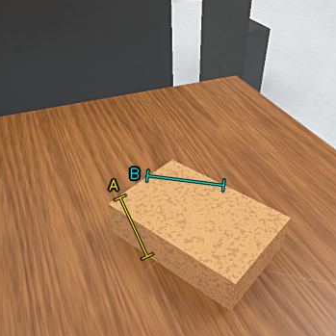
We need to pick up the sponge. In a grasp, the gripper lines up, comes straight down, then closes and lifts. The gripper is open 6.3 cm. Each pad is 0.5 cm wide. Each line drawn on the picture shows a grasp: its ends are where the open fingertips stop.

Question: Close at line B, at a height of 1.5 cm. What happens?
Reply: It slips out as the fingers close.
